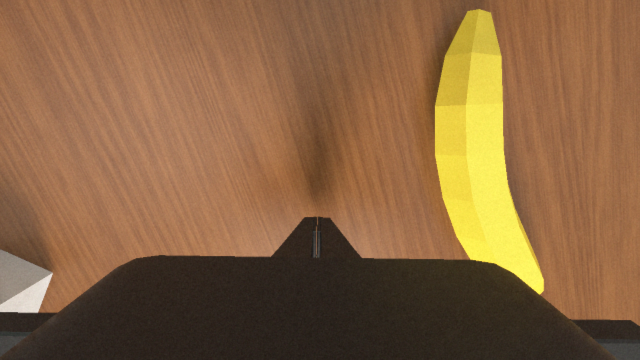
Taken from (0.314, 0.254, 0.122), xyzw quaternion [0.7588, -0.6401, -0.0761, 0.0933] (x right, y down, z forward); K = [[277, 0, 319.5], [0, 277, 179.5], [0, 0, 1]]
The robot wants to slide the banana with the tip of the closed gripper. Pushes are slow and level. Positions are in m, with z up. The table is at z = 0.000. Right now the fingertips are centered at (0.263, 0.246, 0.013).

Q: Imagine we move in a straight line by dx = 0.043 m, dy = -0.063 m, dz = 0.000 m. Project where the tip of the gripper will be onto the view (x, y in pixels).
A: (489, 162)

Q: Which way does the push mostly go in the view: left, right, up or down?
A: right

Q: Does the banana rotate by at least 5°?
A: Yes.
